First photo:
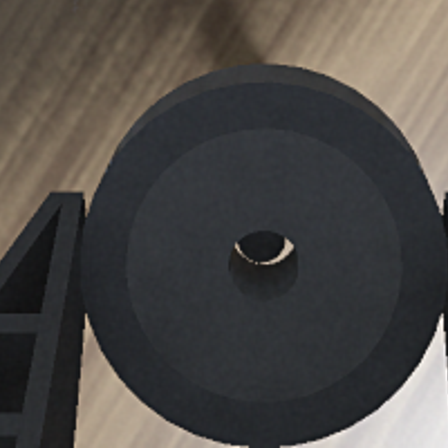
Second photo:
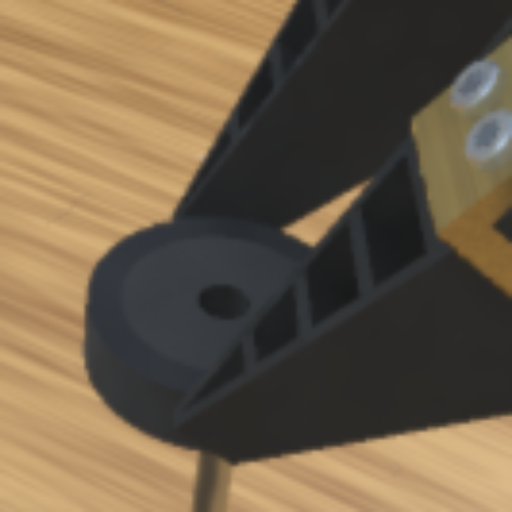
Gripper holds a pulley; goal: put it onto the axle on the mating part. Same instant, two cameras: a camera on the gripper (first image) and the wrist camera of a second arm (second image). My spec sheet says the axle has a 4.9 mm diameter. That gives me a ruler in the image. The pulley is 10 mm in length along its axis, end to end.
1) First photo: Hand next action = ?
Move the pulley 1.5 mm farther from the camera. Then slide it straight on.
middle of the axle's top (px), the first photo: (261, 238)
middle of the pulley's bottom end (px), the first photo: (264, 231)
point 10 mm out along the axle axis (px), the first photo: (261, 272)
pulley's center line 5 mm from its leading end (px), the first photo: (264, 248)
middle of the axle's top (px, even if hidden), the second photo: (225, 378)
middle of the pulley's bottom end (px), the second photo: (215, 361)
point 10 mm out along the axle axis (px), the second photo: (233, 319)
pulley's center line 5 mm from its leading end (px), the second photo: (219, 331)
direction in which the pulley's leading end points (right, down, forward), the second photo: [-0.08, 0.70, 0.71]
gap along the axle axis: 2.6 mm
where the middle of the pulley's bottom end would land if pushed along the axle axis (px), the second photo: (214, 376)
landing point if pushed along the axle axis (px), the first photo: (264, 223)
